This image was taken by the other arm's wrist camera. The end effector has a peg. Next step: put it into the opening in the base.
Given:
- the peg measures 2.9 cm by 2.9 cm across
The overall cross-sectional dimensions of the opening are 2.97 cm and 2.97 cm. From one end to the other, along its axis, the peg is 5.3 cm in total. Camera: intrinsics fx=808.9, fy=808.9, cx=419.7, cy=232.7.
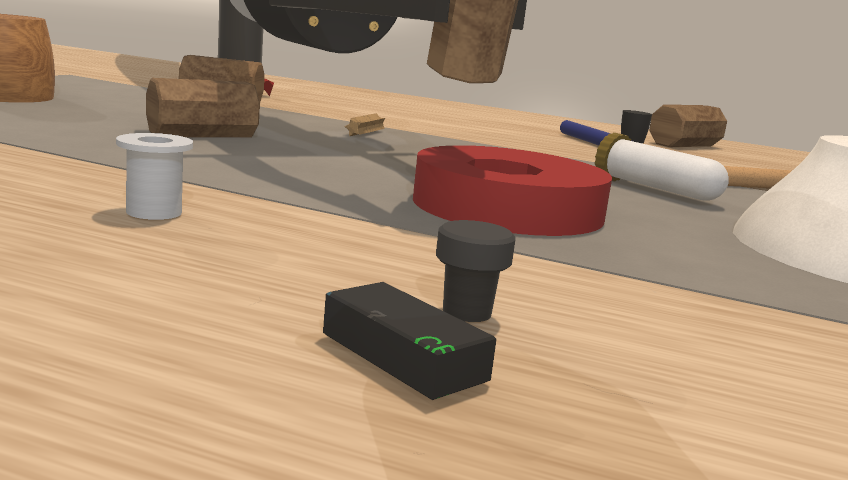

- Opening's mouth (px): (505, 166)
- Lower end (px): (464, 71)
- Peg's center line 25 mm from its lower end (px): (476, 9)
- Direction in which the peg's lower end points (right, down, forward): [-0.17, 0.86, 0.49]
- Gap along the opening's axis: 36.4 mm
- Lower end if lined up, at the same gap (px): (516, 77)
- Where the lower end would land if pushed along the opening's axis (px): (453, 159)
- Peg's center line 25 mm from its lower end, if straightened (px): (471, 7)
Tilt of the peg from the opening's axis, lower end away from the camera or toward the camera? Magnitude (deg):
Away, 13.2°
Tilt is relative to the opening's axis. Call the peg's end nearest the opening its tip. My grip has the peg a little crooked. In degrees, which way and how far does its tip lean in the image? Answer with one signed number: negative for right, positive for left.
5.2°
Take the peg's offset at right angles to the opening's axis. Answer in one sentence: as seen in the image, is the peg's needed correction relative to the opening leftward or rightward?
Its needed correction is rightward.
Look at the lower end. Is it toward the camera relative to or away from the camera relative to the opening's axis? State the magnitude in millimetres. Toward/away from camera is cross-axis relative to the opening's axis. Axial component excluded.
Unclear from this view: somewhere between 1.0 mm toward and 9.0 mm away. I'd look again from closer, or from another side.
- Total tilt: 14.2°
